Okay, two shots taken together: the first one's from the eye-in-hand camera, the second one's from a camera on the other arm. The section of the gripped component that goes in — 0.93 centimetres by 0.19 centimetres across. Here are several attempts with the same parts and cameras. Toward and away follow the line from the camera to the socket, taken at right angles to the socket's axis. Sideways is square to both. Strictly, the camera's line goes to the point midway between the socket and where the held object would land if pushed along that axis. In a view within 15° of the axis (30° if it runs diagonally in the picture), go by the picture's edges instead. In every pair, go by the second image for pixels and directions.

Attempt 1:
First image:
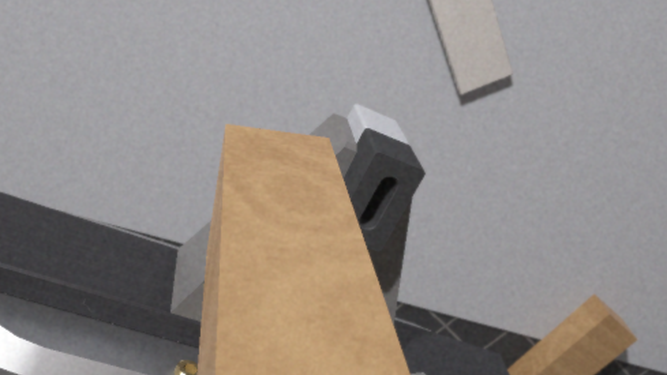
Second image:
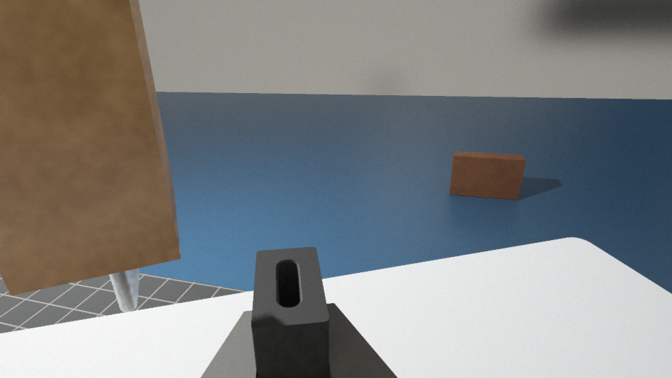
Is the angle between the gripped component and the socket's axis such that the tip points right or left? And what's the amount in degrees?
right, 1°
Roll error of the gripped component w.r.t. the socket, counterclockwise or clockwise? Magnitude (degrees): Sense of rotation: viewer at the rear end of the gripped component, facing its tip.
counterclockwise, 15°
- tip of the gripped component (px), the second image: [130, 290]

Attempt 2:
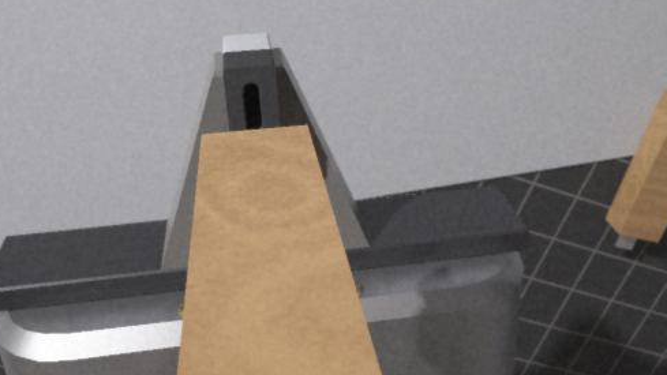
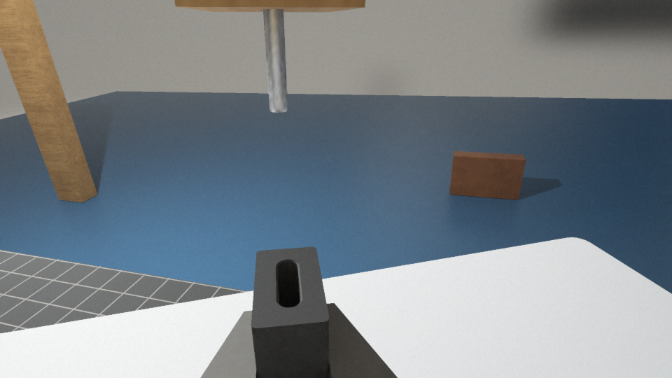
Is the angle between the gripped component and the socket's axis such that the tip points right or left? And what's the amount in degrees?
0°
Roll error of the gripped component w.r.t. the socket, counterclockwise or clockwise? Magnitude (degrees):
0°
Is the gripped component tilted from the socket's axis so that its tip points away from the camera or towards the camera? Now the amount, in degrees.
0°
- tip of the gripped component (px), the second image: [278, 104]

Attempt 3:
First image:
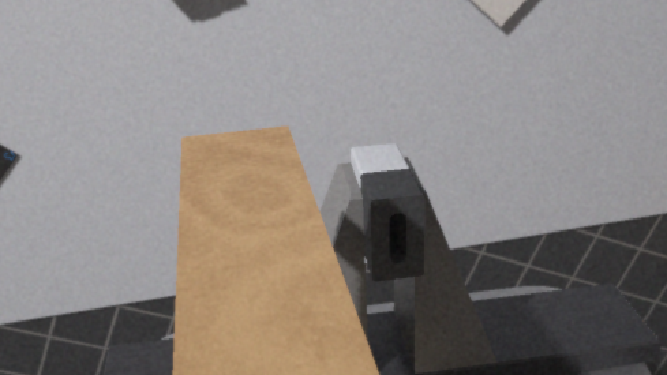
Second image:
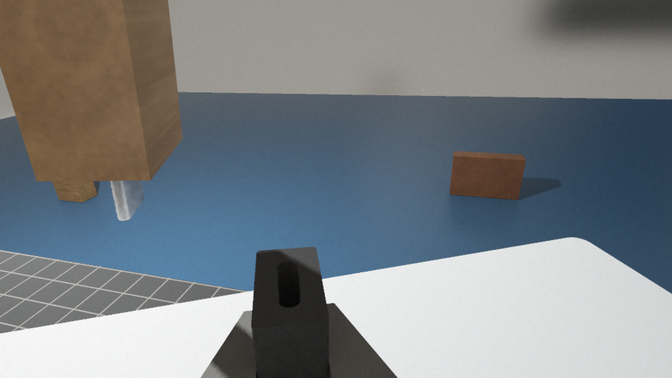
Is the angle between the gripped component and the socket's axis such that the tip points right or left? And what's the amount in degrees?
left, 3°
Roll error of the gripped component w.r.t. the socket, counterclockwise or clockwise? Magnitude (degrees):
0°
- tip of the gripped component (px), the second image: [132, 208]

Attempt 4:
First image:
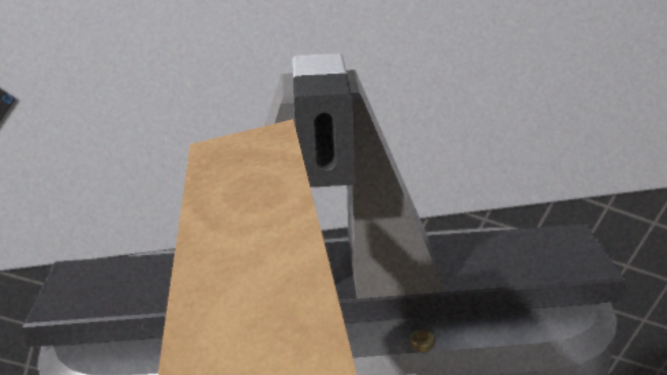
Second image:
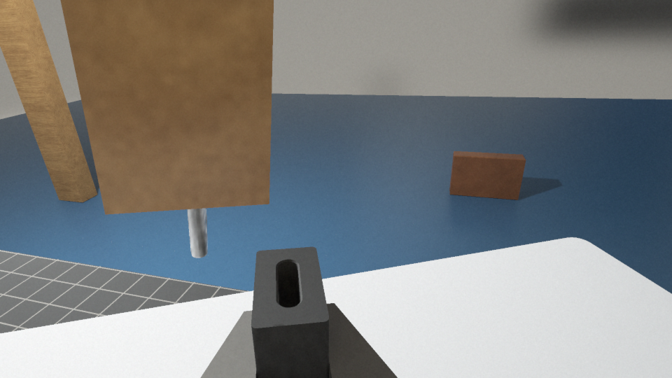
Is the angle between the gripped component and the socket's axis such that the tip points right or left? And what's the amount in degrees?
left, 4°
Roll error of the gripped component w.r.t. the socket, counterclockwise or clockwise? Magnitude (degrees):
counterclockwise, 9°
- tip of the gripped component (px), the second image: [199, 238]

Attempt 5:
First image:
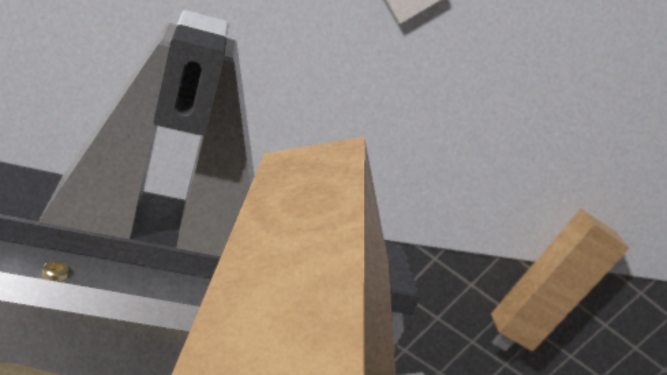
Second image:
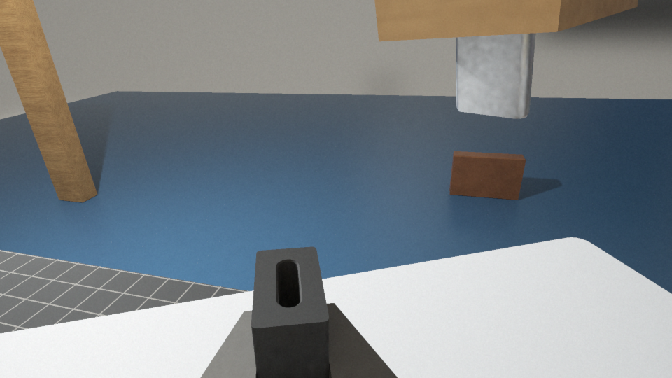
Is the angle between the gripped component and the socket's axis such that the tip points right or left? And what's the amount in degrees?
right, 9°
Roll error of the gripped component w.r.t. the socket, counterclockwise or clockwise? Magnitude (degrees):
counterclockwise, 28°
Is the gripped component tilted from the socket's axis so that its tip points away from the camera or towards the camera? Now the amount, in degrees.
away, 2°
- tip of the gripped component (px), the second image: [490, 112]
